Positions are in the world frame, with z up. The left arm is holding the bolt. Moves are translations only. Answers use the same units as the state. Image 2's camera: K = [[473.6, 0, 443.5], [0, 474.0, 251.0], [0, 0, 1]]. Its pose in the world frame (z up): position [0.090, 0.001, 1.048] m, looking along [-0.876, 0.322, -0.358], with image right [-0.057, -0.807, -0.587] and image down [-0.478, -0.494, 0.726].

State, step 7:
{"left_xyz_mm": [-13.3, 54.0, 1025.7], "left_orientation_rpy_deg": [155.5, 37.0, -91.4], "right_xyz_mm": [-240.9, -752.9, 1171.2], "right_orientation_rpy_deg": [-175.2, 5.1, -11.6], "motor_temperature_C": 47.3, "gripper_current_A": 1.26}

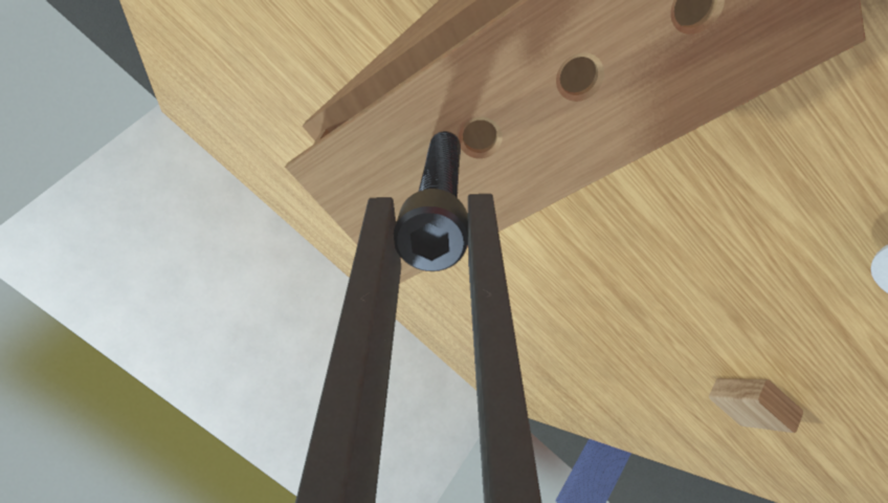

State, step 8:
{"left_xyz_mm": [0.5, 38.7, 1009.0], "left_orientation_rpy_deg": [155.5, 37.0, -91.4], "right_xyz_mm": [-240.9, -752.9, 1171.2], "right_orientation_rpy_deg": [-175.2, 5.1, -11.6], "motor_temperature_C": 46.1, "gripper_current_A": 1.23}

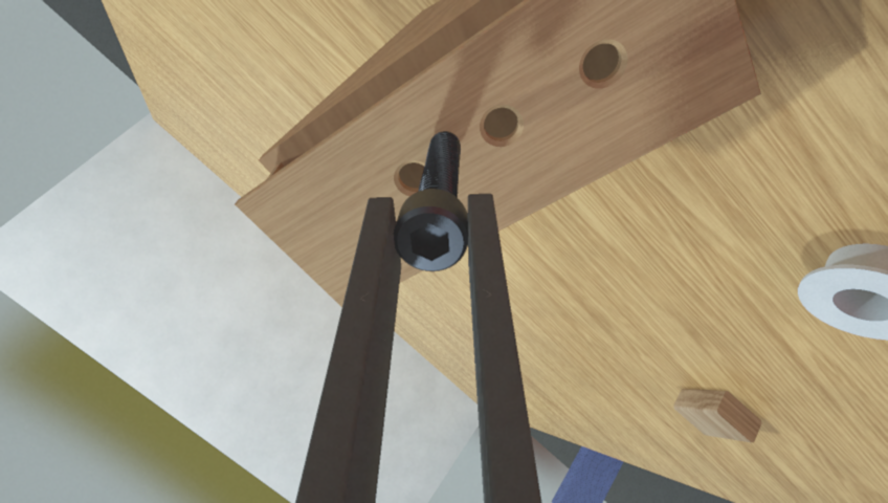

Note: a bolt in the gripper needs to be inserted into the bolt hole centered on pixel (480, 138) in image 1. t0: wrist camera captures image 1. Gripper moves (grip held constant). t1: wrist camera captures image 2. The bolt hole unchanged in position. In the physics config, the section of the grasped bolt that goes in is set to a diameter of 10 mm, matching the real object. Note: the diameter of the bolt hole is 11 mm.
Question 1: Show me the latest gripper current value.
1.23 A
